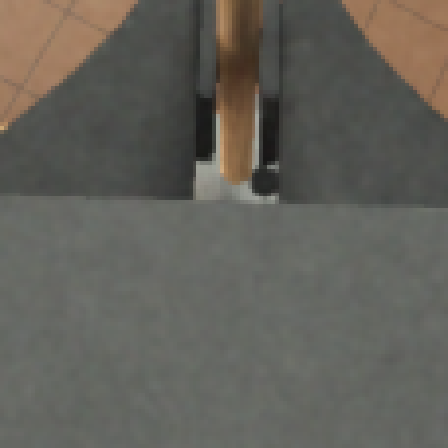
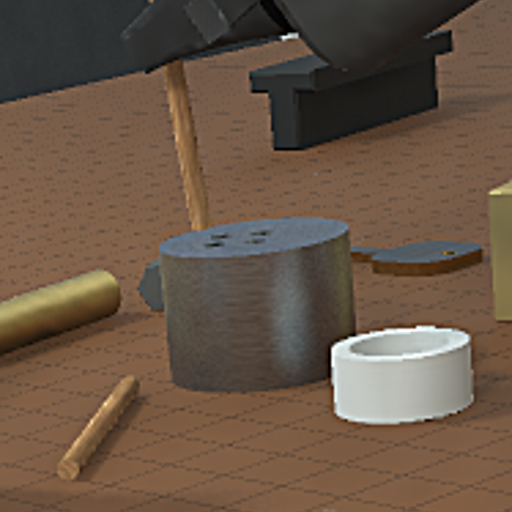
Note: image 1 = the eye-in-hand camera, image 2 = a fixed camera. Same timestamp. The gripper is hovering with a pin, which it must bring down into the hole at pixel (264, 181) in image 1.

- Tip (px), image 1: (236, 168)
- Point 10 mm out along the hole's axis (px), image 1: (281, 163)
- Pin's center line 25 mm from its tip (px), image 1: (237, 111)
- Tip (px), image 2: (202, 226)
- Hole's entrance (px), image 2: (214, 244)
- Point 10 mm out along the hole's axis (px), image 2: (209, 199)
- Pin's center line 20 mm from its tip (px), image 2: (186, 140)
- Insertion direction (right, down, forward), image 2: [0.14, 0.93, 0.33]
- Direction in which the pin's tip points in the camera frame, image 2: [0.23, 0.85, 0.47]
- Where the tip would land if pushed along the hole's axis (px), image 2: (204, 249)
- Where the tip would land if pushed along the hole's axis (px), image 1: (229, 177)
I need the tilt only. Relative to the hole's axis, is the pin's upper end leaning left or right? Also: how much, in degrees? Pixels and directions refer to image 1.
11 deg left
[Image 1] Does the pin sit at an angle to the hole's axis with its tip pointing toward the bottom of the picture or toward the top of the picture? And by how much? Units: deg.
1 deg down
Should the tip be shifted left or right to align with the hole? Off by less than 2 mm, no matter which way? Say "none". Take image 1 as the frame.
Right
